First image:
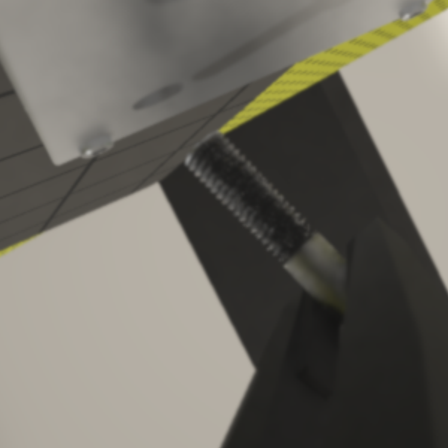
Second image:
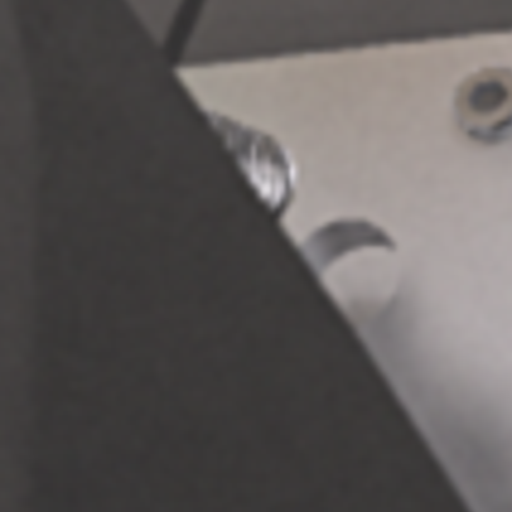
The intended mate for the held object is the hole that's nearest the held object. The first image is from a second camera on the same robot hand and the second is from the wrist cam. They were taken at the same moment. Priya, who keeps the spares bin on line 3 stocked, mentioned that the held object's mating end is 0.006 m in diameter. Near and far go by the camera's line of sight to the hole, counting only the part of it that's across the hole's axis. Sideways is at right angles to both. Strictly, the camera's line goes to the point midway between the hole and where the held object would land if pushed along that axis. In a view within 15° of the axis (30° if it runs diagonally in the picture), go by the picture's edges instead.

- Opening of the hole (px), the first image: (159, 96)
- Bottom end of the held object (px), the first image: (201, 146)
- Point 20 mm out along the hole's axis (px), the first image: (237, 247)
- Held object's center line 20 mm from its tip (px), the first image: (316, 265)
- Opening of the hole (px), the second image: (341, 273)
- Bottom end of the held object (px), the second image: (258, 188)
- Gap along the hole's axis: 7 mm
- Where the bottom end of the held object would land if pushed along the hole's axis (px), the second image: (312, 246)
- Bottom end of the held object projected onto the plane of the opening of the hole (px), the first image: (174, 93)

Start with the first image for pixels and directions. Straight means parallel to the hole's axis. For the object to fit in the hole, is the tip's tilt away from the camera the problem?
Yes

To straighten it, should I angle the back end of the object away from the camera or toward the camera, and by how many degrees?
Away from the camera, 7 degrees

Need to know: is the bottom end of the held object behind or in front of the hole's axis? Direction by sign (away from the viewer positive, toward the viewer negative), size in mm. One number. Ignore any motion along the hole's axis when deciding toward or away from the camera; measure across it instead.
2

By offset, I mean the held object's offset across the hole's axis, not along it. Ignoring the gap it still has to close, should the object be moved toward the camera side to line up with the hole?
Yes

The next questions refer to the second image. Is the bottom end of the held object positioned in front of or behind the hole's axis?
Behind

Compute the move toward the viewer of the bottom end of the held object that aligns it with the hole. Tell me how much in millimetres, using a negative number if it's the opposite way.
3
